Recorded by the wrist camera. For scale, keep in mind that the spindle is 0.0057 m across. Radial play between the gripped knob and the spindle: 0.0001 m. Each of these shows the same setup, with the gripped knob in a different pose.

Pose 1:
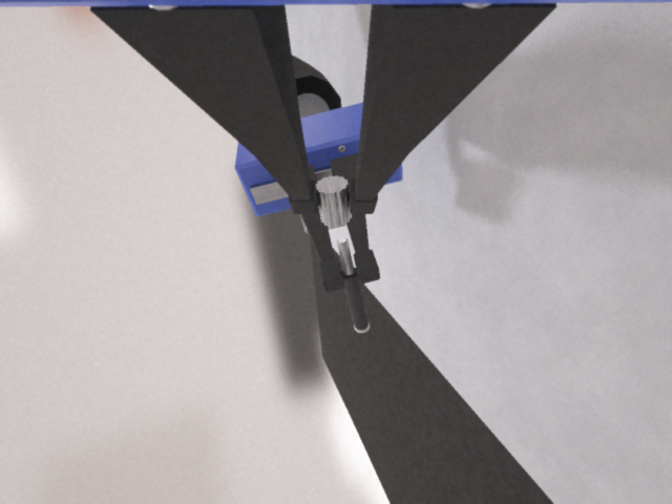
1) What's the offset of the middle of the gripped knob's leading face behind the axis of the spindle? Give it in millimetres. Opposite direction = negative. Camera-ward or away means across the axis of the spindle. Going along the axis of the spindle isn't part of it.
-2.2

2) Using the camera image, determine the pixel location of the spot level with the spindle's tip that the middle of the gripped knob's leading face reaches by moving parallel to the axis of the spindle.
(342, 243)

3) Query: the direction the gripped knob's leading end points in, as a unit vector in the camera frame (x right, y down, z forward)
[0.12, 0.73, 0.67]

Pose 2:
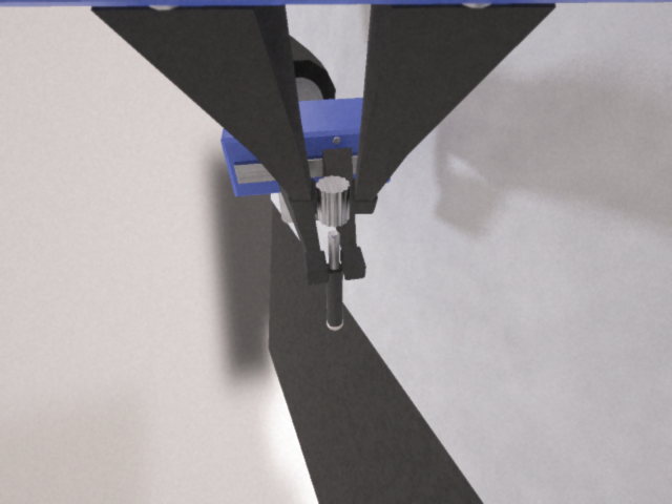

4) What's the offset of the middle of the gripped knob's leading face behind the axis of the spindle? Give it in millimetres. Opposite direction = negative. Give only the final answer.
0.0

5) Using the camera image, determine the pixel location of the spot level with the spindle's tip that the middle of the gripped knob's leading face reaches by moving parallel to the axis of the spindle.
(333, 232)

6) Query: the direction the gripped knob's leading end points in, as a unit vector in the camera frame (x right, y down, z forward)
[0.01, 0.73, 0.68]

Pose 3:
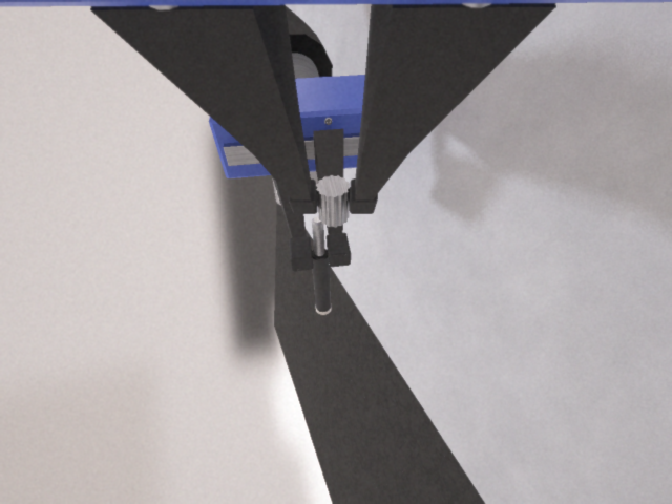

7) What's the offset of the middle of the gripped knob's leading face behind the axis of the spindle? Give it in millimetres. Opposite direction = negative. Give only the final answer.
-1.5

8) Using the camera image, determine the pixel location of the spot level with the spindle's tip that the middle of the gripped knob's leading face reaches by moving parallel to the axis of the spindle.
(334, 221)

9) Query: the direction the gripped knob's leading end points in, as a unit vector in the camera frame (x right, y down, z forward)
[0.02, 0.63, 0.77]

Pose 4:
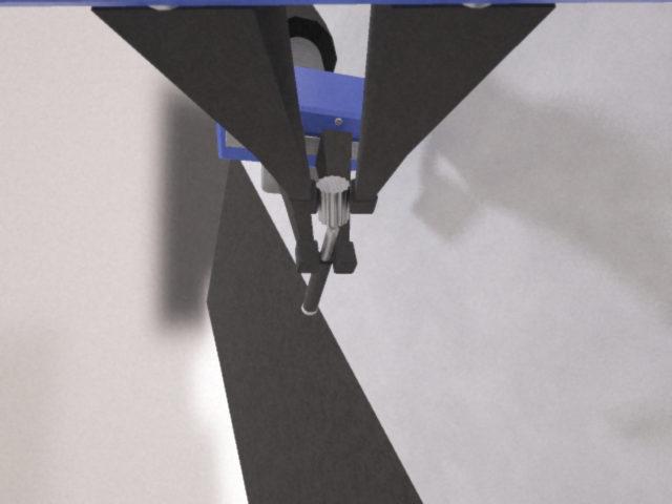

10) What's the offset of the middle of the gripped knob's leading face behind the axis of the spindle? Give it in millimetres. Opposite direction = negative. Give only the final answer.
+0.2

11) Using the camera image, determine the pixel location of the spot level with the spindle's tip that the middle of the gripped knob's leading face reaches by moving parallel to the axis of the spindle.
(331, 225)

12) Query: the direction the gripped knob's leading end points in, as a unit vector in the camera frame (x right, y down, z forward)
[0.01, 0.73, 0.68]

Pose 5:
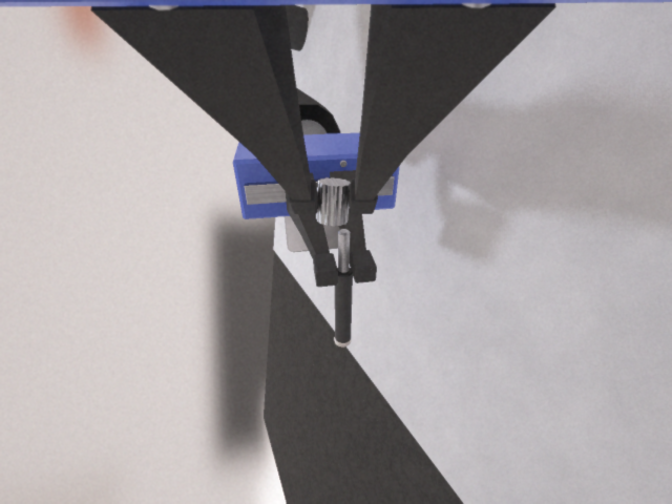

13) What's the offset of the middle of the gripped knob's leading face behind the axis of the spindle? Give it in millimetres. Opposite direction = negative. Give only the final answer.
-3.5

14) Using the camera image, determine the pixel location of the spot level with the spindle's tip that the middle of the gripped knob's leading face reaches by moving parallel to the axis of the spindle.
(332, 234)

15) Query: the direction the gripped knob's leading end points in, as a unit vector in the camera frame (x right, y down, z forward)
[-0.06, 0.90, 0.44]

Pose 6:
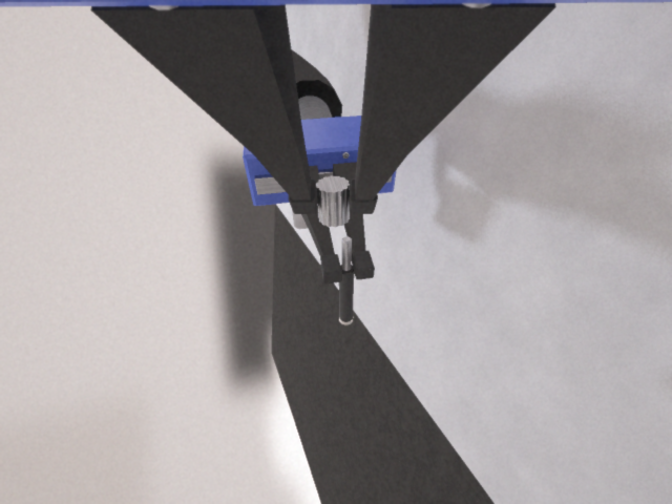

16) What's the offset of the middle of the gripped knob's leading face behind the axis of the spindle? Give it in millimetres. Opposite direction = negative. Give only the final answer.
-18.2

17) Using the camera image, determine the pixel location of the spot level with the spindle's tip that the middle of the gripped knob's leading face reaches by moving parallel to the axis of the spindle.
(335, 261)

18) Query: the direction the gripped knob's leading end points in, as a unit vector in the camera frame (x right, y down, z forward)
[0.03, 0.75, 0.66]

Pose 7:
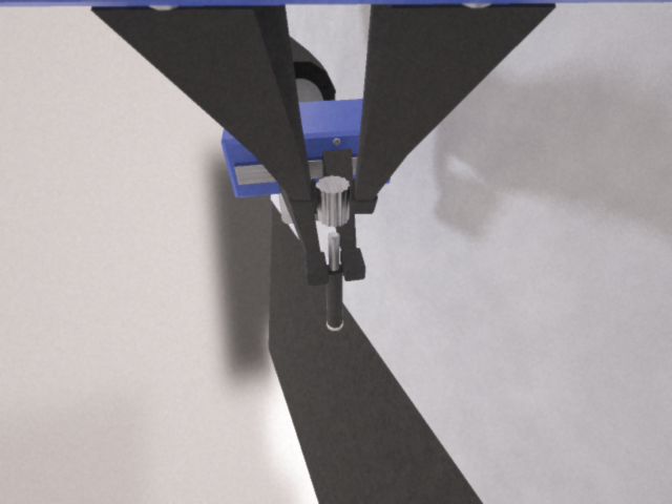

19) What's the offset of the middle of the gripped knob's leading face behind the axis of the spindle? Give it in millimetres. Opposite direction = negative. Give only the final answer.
-0.1

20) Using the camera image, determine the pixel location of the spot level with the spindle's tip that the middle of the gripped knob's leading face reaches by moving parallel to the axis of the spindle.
(333, 234)

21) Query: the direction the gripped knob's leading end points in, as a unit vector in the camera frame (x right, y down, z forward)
[0.01, 0.73, 0.68]

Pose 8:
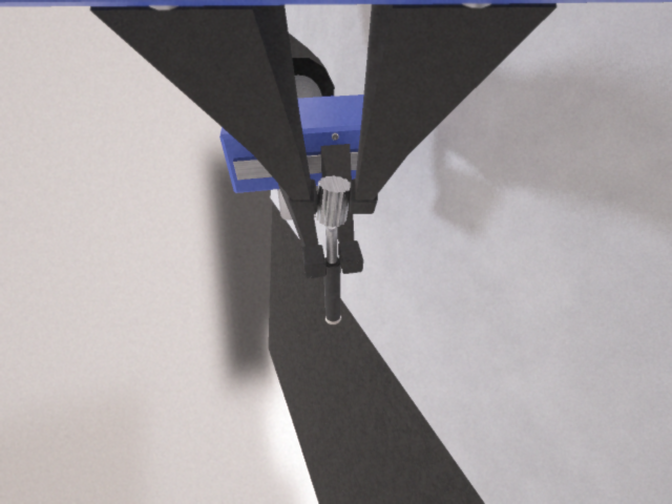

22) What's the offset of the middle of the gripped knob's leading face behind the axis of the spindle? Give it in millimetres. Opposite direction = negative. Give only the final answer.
-3.5

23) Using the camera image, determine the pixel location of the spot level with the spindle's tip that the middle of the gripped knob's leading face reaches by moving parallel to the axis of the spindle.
(331, 231)

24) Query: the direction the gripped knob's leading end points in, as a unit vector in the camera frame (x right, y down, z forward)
[-0.11, 0.76, 0.65]
